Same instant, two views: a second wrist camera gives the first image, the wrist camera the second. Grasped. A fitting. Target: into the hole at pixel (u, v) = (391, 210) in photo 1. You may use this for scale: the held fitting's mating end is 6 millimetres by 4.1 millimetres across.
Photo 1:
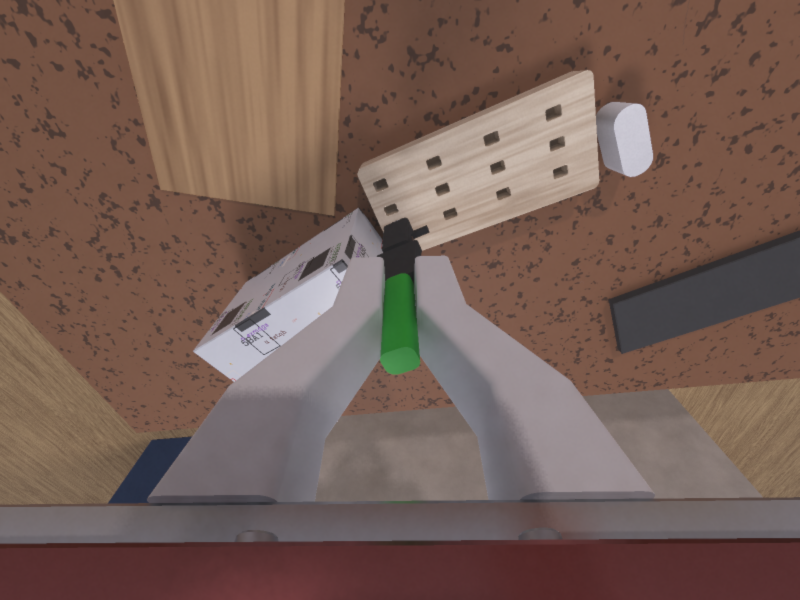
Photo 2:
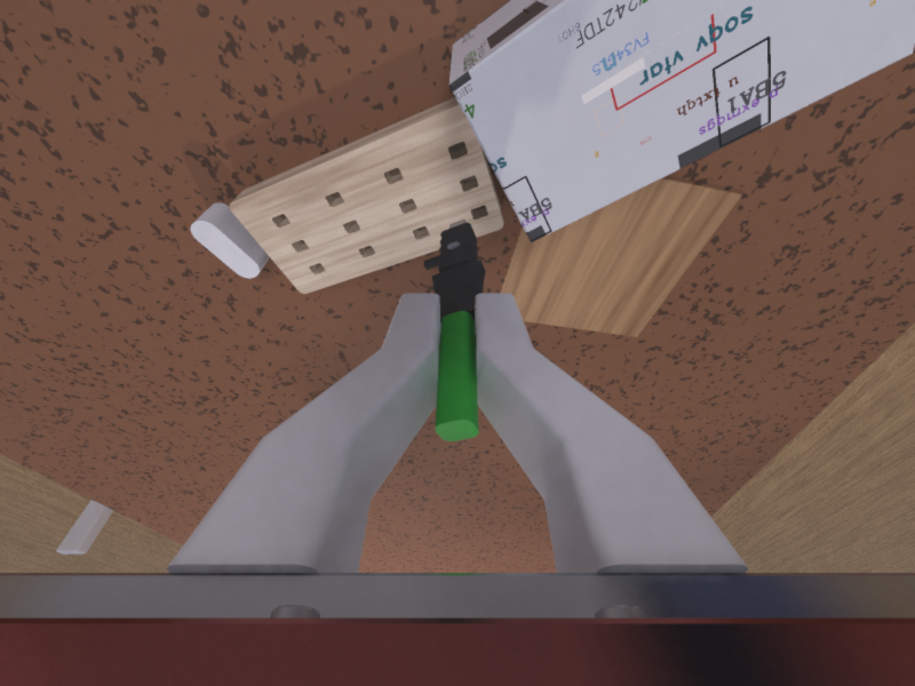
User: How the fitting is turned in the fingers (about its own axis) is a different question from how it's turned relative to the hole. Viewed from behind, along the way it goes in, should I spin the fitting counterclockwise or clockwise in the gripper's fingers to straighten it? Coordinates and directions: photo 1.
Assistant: clockwise
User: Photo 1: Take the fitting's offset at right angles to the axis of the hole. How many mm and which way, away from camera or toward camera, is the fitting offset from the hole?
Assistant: 3.7 mm toward the camera.
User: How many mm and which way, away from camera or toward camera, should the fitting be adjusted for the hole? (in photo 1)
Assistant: 3.7 mm away from the camera.
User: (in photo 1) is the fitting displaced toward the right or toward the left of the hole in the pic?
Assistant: toward the right
